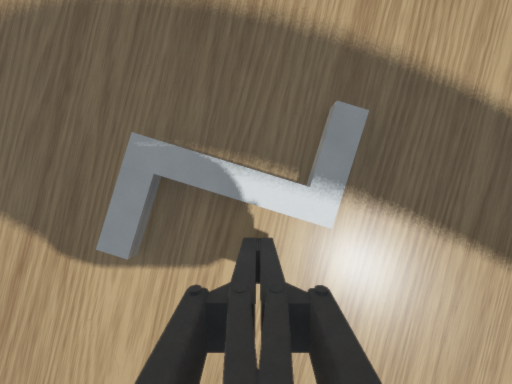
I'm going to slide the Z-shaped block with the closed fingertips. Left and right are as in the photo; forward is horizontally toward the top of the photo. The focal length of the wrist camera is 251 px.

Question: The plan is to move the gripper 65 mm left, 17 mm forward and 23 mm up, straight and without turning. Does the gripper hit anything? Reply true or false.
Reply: false

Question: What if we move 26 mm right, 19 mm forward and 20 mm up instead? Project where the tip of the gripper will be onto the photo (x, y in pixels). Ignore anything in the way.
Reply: (310, 225)

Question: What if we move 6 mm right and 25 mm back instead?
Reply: (267, 295)

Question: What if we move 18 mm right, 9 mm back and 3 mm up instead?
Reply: (289, 269)
